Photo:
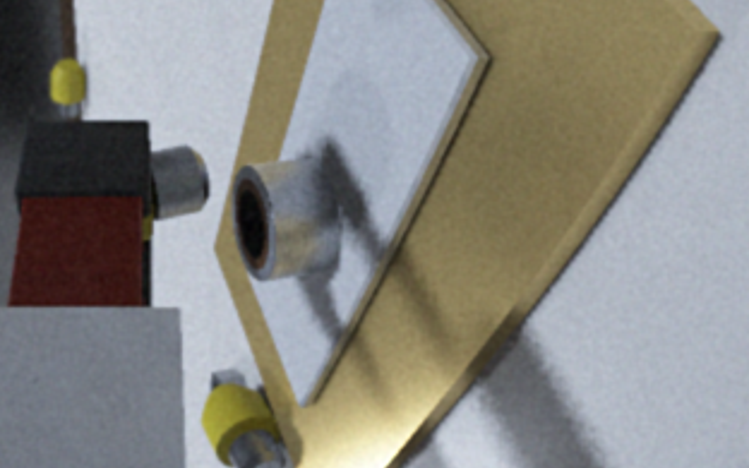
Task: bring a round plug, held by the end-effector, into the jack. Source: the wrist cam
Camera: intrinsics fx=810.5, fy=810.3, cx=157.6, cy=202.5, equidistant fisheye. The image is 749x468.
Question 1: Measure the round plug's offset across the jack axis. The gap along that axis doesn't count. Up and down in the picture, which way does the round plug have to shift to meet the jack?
Down
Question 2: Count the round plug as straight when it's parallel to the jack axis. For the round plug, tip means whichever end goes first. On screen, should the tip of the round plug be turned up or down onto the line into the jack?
down
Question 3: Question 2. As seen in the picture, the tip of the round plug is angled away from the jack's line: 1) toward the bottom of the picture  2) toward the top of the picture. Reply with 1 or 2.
2
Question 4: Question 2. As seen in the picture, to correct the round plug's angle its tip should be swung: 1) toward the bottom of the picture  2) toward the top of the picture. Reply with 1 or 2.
1
